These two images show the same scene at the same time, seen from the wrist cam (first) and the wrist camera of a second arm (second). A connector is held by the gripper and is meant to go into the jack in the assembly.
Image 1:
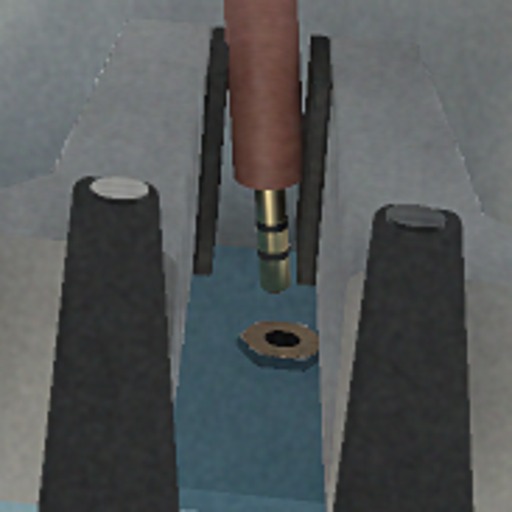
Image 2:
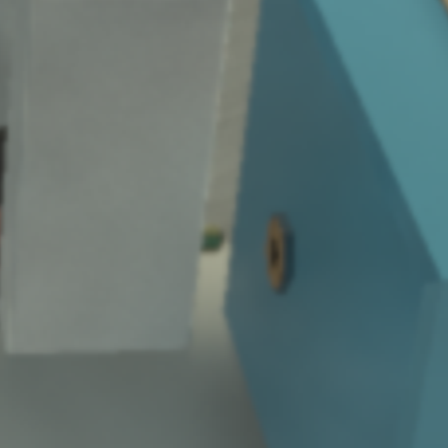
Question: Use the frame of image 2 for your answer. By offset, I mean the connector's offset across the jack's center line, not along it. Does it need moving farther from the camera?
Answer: Yes.
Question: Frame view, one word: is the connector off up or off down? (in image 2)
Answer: up
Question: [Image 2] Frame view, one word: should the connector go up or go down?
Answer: down
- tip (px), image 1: (275, 288)
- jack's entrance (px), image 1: (282, 339)
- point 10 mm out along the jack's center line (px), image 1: (289, 257)
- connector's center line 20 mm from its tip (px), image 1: (266, 123)
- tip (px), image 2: (220, 238)
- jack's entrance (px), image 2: (274, 253)
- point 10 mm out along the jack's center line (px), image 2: (196, 255)
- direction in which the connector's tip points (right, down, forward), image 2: [0.95, -0.02, 0.32]
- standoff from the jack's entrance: 7.6 mm
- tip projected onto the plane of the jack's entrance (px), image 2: (279, 237)
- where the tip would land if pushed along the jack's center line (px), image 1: (270, 351)
